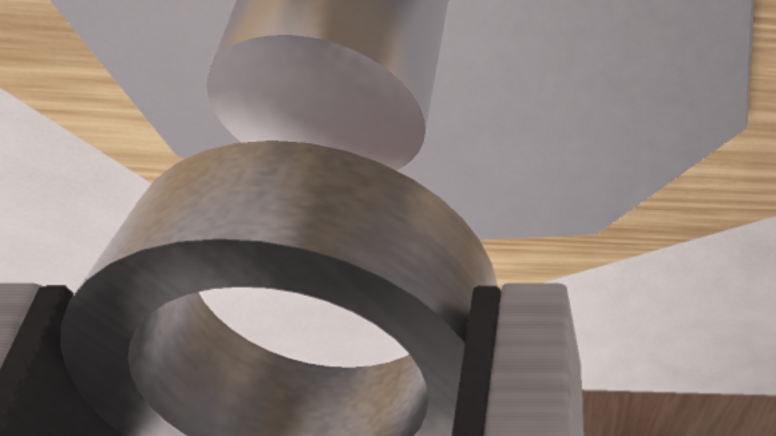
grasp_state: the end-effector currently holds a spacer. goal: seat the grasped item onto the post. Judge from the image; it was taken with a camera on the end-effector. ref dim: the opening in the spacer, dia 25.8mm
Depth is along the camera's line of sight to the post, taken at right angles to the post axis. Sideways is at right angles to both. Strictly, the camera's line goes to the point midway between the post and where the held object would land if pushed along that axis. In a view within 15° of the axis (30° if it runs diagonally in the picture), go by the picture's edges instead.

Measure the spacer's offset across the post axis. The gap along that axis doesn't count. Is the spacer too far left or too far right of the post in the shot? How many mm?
Right, 4.5 mm
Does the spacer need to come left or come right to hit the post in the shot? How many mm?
Left, 4.5 mm
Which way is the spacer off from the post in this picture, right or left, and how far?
Right, 4.5 mm
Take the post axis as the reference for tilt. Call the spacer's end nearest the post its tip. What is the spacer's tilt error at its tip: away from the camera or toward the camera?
The tip is off by 13.6° away from the camera.
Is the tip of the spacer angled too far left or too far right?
Too far right
